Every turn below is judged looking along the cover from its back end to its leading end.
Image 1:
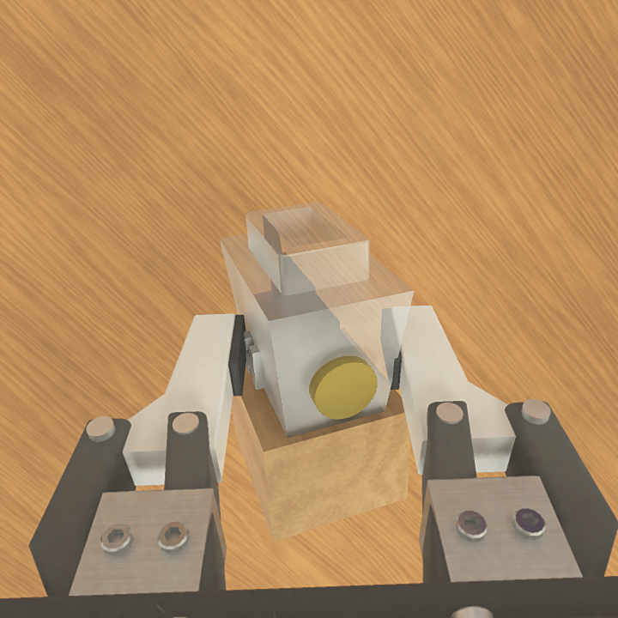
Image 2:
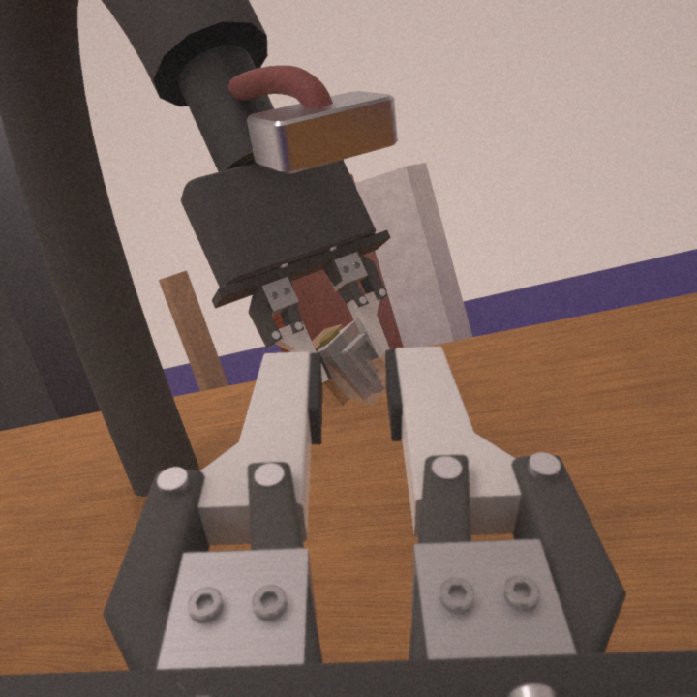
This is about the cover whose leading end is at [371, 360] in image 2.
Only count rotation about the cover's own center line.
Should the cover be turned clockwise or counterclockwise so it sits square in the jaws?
counterclockwise

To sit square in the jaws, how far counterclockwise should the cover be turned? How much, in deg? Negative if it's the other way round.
+19
